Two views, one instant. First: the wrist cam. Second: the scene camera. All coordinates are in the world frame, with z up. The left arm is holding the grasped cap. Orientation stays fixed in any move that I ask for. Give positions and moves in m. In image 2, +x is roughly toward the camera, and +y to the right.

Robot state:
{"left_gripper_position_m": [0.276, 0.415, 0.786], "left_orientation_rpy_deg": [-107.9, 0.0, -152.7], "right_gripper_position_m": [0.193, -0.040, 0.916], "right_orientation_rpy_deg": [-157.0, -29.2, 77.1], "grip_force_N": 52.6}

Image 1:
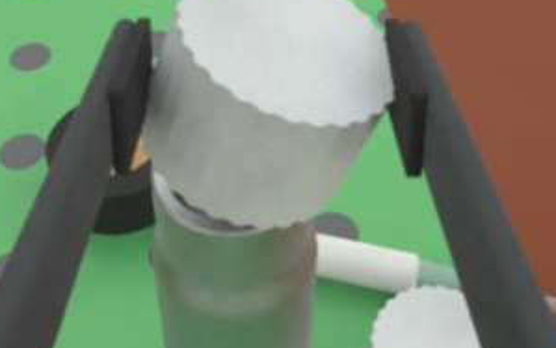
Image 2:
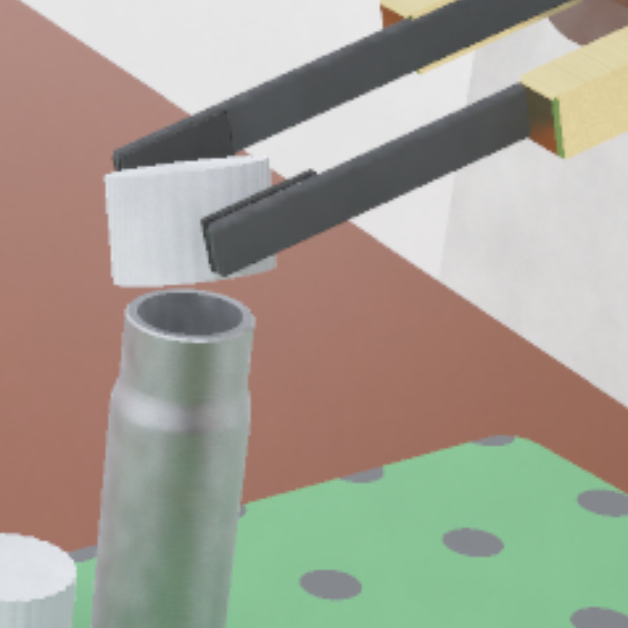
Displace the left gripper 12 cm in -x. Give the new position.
[0.156, 0.415, 0.786]
